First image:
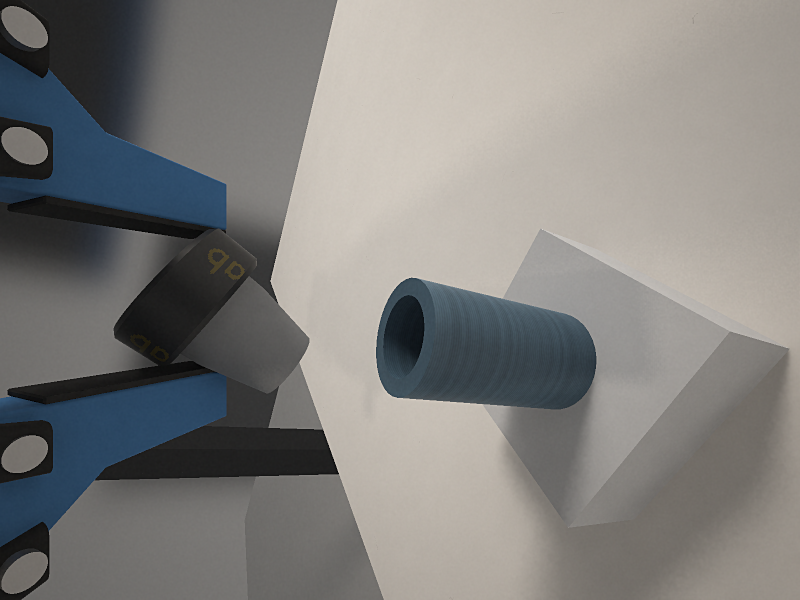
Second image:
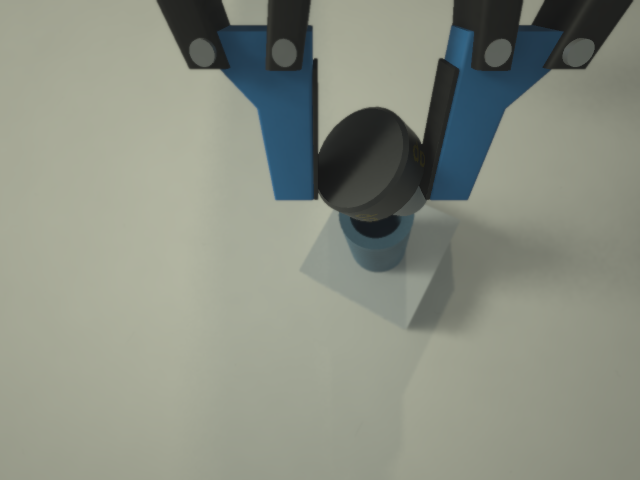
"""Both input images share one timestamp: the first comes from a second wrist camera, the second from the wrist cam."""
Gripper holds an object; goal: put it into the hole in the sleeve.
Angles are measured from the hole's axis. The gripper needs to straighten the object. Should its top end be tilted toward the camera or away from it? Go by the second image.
away
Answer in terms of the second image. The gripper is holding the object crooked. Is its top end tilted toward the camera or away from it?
toward
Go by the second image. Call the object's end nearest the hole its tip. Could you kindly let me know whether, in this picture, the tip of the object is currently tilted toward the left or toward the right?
The tip is tilted toward the right.
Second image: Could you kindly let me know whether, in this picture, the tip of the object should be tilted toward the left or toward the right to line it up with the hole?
The tip should be tilted toward the left.
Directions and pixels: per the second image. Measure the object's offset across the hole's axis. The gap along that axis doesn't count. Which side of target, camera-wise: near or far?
Near.
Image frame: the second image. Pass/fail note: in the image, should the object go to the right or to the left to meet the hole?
To the left
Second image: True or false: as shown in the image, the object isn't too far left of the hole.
True
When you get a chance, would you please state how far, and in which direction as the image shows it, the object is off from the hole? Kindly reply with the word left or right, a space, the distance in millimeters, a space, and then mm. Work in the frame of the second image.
right 10.3 mm
